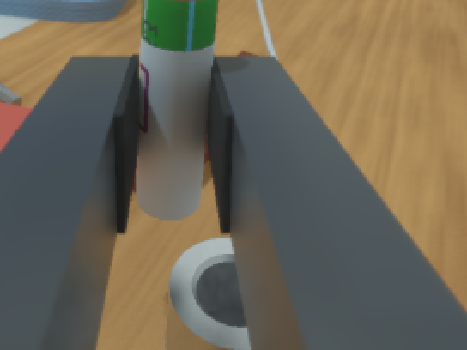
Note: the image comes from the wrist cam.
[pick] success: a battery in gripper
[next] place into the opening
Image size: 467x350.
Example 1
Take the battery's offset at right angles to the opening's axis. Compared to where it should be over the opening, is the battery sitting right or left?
left

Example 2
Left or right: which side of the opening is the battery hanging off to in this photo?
left

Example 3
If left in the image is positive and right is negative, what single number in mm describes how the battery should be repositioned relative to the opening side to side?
-16 mm

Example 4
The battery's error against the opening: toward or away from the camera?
Away

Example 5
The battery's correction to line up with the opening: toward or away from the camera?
Toward
